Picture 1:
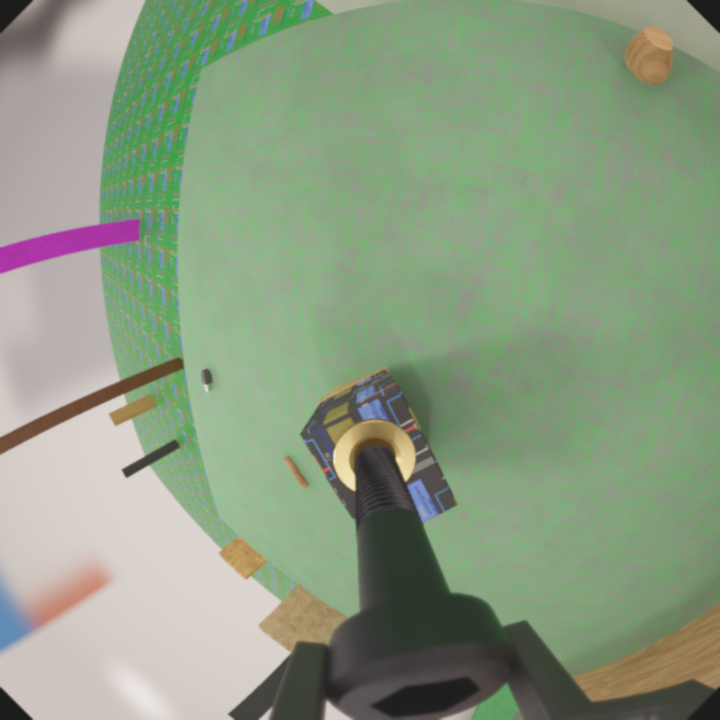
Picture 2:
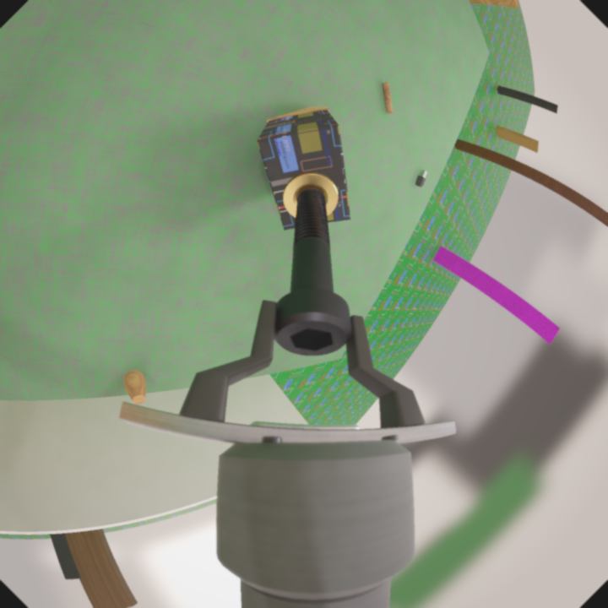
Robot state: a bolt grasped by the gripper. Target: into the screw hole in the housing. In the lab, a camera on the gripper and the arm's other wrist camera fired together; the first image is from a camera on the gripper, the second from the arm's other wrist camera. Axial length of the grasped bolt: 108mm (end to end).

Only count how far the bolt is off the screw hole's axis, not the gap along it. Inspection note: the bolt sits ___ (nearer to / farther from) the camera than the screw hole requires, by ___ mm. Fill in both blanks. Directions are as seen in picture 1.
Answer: Farther from, 1 mm
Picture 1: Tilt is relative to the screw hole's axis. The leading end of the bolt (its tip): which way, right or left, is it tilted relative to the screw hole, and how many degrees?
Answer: Left, 2°
